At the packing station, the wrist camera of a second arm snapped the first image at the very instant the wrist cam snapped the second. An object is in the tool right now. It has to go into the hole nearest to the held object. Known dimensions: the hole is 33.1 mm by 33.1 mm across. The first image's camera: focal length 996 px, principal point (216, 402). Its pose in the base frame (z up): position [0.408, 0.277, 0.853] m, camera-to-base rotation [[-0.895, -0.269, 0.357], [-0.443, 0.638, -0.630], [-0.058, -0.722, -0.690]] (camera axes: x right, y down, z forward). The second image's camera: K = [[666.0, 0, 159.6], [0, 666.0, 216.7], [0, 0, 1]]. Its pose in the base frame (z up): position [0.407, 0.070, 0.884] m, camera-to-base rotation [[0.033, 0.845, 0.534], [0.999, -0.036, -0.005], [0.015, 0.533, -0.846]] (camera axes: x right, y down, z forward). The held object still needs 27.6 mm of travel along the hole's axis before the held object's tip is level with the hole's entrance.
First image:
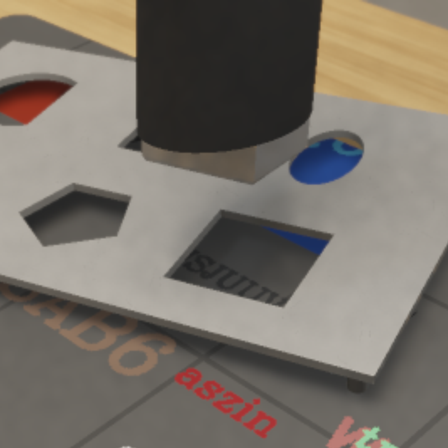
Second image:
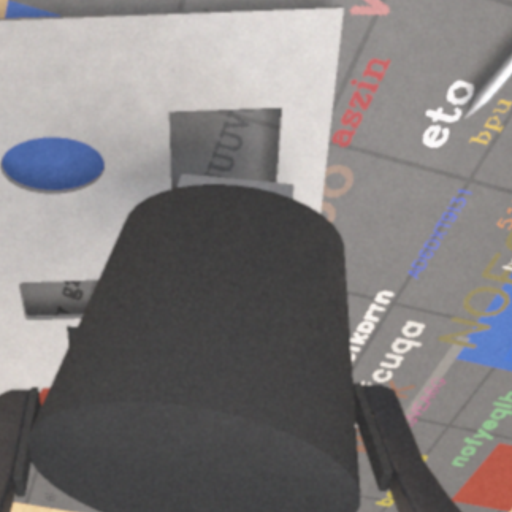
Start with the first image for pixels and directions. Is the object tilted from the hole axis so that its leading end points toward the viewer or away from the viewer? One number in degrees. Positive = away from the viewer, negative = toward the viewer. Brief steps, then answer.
If it were straight, the object would be seen about 60° from end-on
It's seen about 71° from end-on
Its tail end leans 71 - 60 = 11° away from the viewer, so its leading end points toward the viewer
=> -11
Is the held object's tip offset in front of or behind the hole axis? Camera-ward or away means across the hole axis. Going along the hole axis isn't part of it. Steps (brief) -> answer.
The first image: leading end at (226, 155), hole at (250, 255)
The second image: leading end at (234, 223), hole at (224, 160)
Let g be the gap along the axis, d the offset away from the first image's camera, and s the offset to the right in the first image
s ≈ -4.7 mm
In the first image it looks 23.8 mm out along the axis: 0.82 g + 0.58 d + 0.01 s = 23.8
In the second image it looks -0.9 mm across the axis (right is positive): -0.96 d - 0.27 s = -0.9
Solving: g = 27.5 mm, d = 2.3 mm
=> behind
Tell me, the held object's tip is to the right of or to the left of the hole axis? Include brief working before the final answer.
Leading end at (226, 155), hole at (250, 255)
Gap along the axis ≈ 27.6 mm
Pushed straight in, it lands at (231, 251)
Its miss has a component of 18.4 px to the left
Scale that way ≈ 3.9 px/mm
Offset = 18.4 / 3.9 = 4.7 mm
=> left
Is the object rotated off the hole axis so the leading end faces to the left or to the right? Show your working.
Leading end at (226, 155)
30 mm back along its center line: (232, 24)
If it were straight, that would be at (218, 32)
The difference has a component of 13.7 px to the right
At about 4.55 px/mm, that's 13.7 / 4.55 = 3.0 mm
Its tail end leans asin(3.0 / 30) = 6° that way, so its leading end points to the left
=> left
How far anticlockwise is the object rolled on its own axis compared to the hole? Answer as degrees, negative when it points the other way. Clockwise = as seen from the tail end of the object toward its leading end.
-2
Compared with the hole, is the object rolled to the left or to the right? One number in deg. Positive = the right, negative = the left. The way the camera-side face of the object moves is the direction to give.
-2
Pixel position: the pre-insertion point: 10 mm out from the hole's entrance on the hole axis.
(248, 222)
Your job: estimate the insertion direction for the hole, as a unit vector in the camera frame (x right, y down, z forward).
[0.06, 0.72, 0.69]
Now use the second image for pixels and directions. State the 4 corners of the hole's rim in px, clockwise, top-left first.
(168, 111), (282, 107), (275, 204), (171, 208)
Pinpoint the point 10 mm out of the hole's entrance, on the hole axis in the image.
(227, 175)
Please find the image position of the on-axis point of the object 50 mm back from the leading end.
(210, 349)
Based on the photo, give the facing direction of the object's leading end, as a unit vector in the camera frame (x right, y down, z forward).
[0.19, -0.52, 0.83]
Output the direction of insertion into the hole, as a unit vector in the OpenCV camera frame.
[-0.01, -0.53, 0.85]
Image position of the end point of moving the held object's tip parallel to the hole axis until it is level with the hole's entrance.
(224, 175)
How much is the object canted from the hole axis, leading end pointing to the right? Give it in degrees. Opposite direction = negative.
12
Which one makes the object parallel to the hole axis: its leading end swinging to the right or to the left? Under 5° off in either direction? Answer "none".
left
